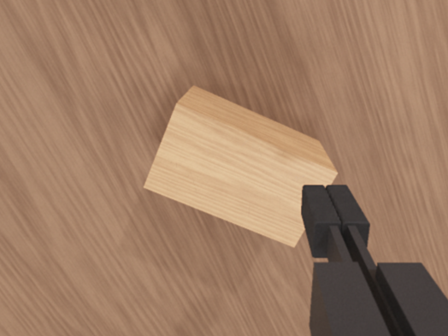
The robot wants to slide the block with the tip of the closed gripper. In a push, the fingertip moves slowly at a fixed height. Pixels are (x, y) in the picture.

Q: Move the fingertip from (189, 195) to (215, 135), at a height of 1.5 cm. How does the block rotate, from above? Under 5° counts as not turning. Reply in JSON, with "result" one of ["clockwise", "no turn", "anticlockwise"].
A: {"result": "clockwise"}
